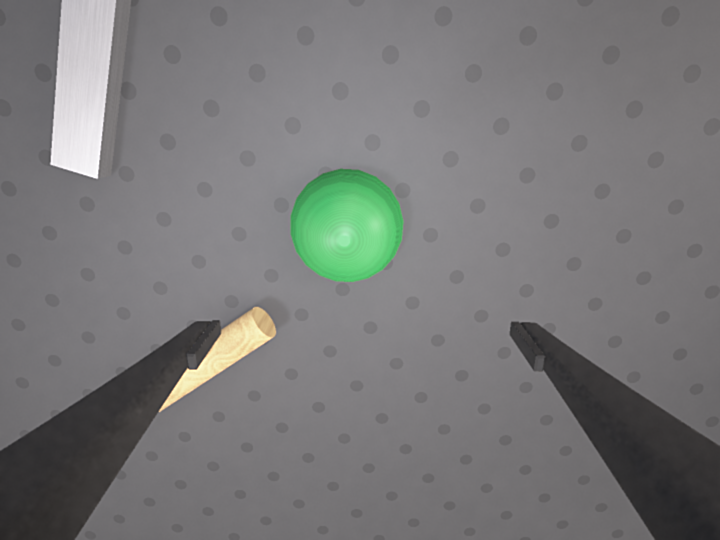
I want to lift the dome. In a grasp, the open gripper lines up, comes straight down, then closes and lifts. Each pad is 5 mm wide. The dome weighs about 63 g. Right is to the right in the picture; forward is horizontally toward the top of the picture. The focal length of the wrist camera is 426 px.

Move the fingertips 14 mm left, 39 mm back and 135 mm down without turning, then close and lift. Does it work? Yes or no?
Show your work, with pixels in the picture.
Open fingertips: (275, 284) and (411, 284)
Their height above the table: 26 mm
Way in: clear.
Between the pads: nothing. They close 3 mm to the side of it.
Answer: No

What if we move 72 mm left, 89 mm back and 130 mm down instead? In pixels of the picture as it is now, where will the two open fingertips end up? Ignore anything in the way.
(189, 358) and (319, 358)

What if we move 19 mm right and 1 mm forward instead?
(286, 324) and (576, 325)
